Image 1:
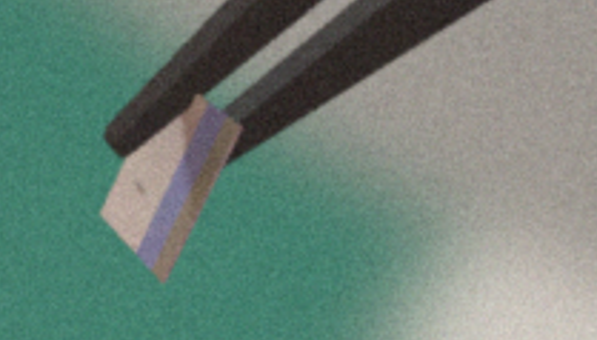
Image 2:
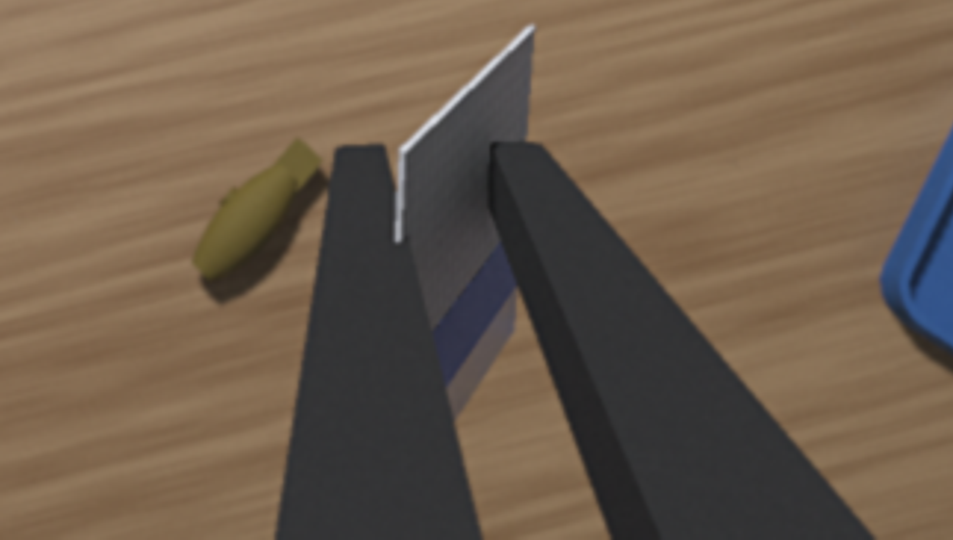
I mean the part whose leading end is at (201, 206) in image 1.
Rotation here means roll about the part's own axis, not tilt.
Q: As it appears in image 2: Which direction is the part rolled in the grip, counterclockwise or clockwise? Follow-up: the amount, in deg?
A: Clockwise, 30°
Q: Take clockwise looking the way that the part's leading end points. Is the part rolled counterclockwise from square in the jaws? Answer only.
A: No
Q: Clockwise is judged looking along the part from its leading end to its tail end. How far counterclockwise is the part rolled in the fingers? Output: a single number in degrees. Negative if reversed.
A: 30
